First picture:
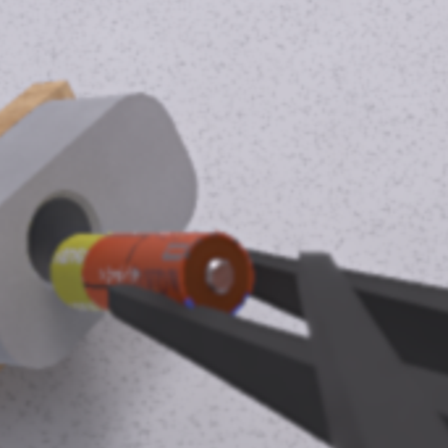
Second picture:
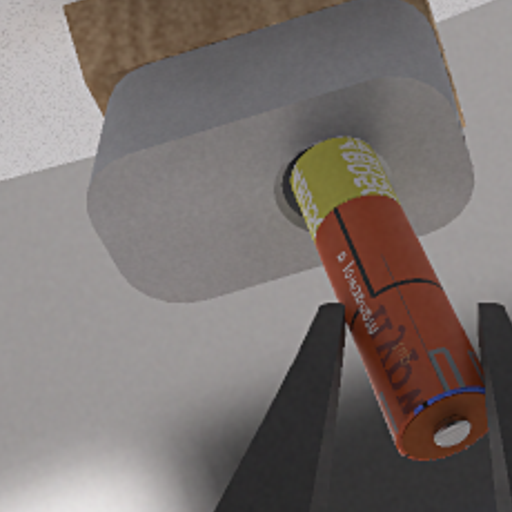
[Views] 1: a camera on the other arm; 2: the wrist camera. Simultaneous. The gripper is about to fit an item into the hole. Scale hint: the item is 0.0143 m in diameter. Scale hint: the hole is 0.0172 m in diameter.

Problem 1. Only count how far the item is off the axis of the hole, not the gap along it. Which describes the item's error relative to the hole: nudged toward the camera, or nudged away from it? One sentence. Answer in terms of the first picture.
It's nudged away from the camera.
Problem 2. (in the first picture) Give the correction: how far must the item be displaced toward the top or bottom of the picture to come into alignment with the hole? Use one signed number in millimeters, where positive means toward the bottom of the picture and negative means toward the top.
-5.7 mm
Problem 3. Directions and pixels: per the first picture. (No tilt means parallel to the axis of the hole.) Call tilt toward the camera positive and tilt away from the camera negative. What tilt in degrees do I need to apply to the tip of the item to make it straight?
+15°
